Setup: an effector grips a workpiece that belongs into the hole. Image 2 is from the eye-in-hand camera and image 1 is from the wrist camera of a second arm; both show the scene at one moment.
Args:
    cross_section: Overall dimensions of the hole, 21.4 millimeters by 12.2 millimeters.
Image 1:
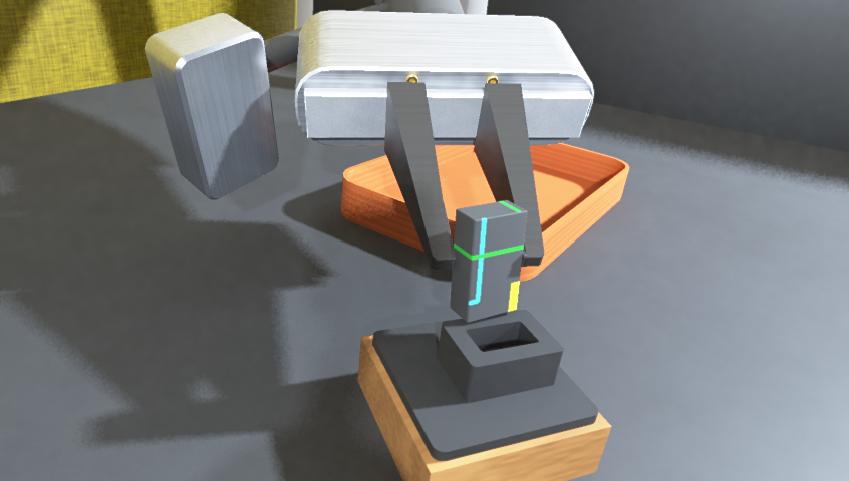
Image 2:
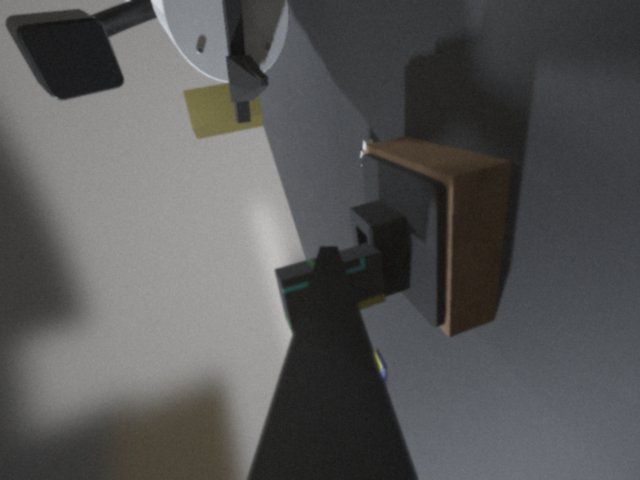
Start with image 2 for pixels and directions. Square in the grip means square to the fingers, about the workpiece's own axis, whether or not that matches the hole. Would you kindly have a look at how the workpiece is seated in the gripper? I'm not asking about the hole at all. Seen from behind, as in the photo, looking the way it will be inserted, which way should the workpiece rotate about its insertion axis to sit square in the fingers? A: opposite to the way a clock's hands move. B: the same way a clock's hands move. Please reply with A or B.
B
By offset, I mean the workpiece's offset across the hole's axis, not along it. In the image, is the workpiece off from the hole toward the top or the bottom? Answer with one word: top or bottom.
bottom
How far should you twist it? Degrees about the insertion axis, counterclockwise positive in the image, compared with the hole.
-6
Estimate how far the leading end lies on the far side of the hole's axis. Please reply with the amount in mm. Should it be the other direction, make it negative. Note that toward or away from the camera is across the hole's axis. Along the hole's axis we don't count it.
-12
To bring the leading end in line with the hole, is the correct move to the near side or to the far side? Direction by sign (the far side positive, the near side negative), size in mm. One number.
+12
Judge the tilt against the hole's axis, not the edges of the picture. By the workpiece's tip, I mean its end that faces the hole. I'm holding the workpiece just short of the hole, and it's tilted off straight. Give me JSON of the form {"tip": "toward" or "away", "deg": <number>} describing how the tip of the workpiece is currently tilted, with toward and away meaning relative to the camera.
{"tip": "away", "deg": 5}
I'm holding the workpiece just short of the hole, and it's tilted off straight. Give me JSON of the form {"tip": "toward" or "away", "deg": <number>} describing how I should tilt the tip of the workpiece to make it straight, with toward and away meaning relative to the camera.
{"tip": "toward", "deg": 5}
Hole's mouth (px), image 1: (501, 335)
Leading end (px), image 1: (482, 308)
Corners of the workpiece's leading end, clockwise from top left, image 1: (449, 307), (497, 294), (516, 309), (466, 323)
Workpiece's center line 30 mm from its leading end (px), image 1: (489, 228)
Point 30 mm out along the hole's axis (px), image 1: (518, 254)
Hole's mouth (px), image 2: (363, 252)
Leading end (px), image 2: (376, 271)
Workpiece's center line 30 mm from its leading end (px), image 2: (300, 295)
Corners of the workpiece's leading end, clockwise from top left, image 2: (367, 242), (381, 251), (386, 302), (372, 289)
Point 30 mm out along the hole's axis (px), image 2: (294, 273)
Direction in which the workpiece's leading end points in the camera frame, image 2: [0.93, -0.25, 0.28]
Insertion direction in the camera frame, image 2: [0.94, -0.27, 0.20]
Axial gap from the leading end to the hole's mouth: 1 mm
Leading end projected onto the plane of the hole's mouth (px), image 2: (379, 271)
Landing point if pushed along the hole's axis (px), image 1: (482, 310)
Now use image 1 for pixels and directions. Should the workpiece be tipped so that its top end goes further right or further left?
right
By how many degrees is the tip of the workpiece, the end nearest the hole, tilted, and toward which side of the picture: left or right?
5° to the right
